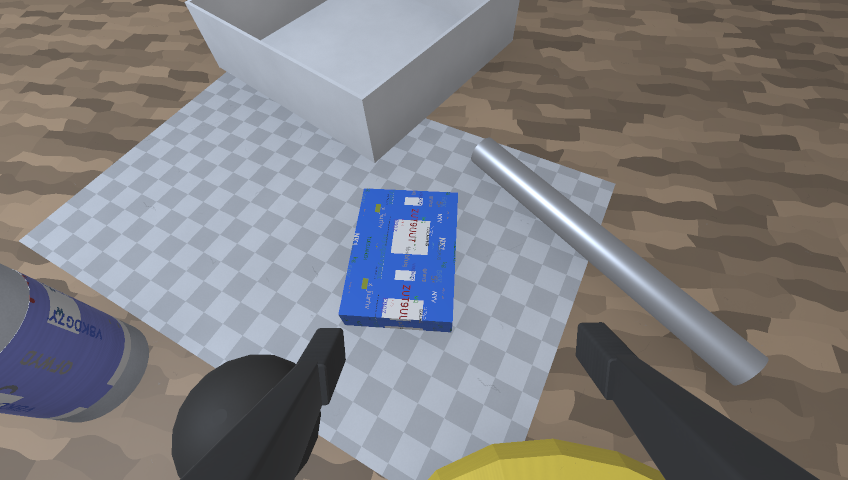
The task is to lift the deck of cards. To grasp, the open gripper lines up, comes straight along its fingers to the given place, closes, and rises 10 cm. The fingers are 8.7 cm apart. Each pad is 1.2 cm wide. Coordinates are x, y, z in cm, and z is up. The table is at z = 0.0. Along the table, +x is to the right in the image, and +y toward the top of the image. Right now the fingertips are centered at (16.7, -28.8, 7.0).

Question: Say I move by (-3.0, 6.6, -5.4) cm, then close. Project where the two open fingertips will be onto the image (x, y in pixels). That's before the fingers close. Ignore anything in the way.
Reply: (325, 260) and (473, 256)

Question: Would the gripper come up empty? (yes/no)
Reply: no
